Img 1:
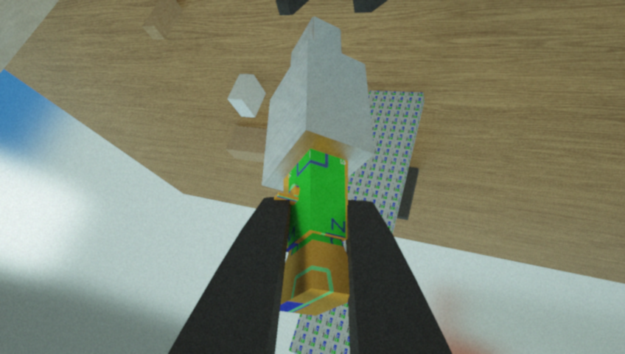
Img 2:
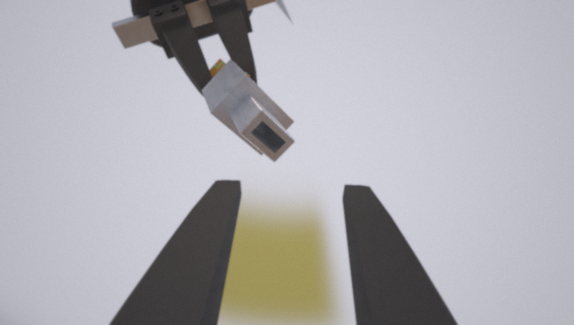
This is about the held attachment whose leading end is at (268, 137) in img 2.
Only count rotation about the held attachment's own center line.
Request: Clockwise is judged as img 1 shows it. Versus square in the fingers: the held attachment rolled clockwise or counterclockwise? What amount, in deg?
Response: 27.8 degrees clockwise
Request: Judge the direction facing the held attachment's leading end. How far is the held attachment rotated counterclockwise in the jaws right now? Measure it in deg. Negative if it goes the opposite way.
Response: 27.8
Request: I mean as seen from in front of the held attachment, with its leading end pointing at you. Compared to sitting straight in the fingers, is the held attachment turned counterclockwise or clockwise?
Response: Counterclockwise
